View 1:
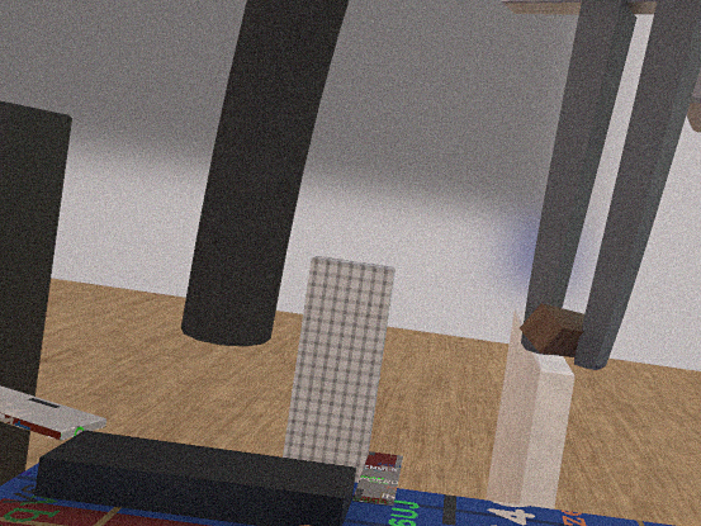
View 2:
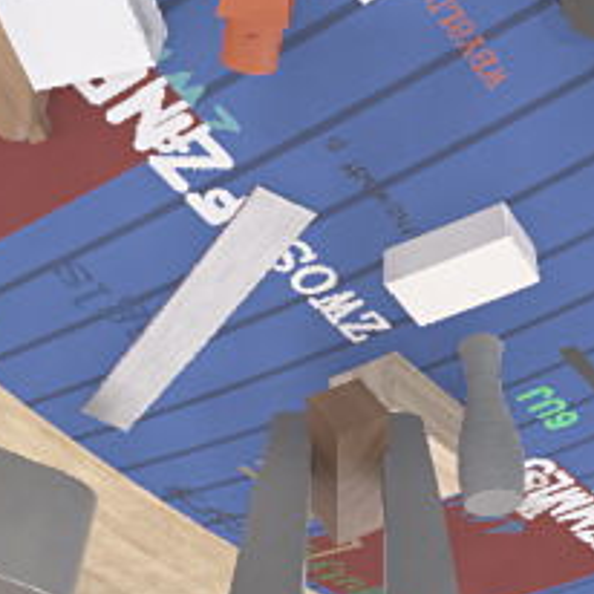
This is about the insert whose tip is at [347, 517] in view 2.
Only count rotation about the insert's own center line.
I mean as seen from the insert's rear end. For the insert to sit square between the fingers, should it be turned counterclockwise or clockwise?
Clockwise
